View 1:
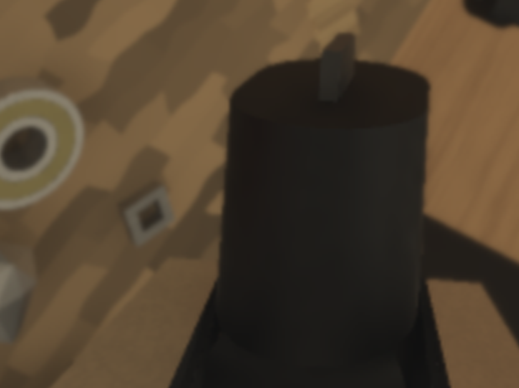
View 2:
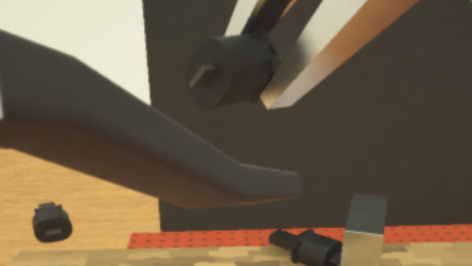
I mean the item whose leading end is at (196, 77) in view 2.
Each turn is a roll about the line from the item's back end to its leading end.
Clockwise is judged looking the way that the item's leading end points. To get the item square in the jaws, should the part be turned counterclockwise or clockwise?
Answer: Clockwise

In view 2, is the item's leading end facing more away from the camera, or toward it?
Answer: Toward
